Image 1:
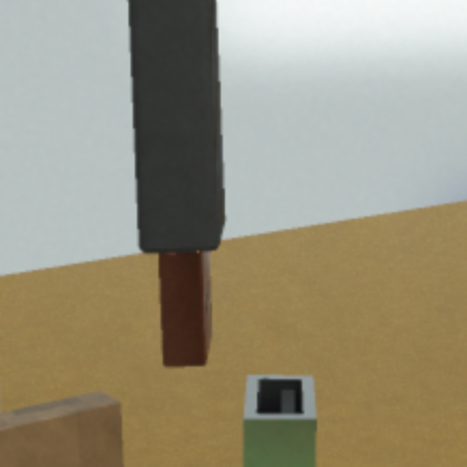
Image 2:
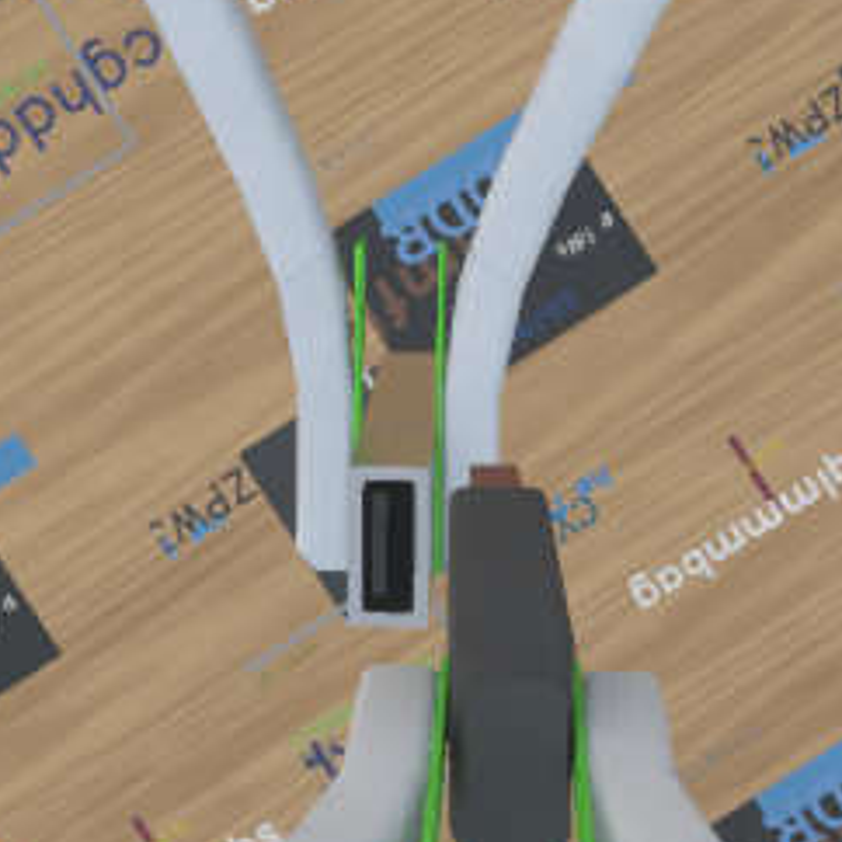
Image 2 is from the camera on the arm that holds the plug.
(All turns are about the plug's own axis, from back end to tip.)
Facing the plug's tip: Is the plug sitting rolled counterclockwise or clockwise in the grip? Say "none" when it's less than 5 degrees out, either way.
none
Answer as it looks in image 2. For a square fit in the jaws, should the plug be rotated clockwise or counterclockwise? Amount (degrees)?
0 degrees
